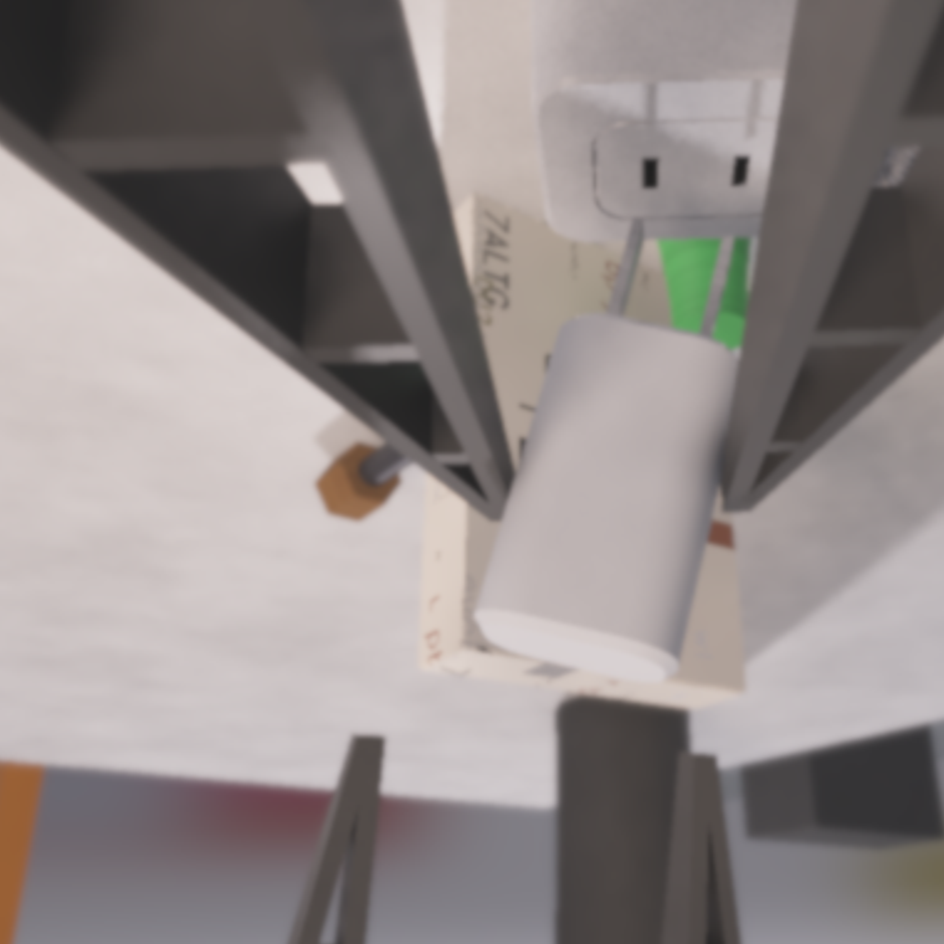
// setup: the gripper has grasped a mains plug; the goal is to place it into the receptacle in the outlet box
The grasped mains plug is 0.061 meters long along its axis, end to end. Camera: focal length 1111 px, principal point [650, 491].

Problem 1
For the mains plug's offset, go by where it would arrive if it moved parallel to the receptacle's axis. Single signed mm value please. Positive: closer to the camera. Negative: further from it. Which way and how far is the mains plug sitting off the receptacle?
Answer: -3

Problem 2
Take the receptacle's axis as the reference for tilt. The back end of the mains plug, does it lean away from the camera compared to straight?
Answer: No

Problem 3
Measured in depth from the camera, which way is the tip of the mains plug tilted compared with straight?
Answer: Away from the camera

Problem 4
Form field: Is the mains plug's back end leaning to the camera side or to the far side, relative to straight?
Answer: The back end leans 3° to the camera side.

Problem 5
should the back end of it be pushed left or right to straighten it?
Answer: right

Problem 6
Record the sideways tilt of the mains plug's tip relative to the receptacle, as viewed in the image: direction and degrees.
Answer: Right, 16°

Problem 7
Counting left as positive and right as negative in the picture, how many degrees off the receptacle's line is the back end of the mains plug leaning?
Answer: 16°

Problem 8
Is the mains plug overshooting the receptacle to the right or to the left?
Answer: left

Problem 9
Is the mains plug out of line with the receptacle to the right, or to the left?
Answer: left
